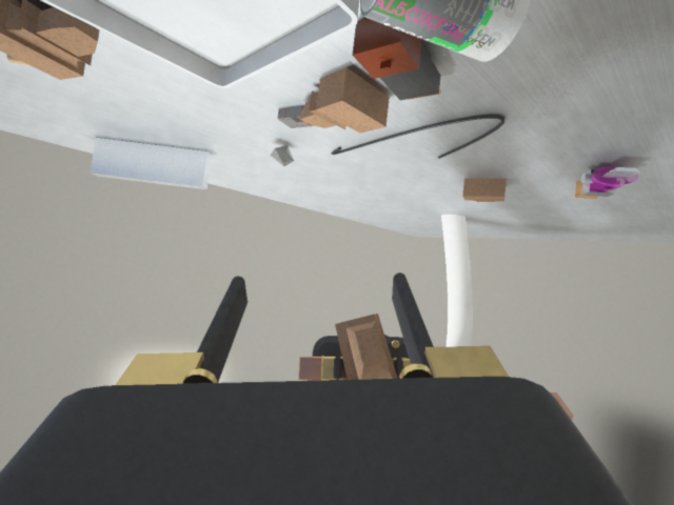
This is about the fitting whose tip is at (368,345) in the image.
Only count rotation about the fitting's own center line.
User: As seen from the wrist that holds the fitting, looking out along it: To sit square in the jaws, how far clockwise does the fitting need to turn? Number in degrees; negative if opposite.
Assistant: -15.4
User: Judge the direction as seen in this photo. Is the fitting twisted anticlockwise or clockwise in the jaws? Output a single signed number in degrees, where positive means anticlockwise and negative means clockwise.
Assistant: +15.4
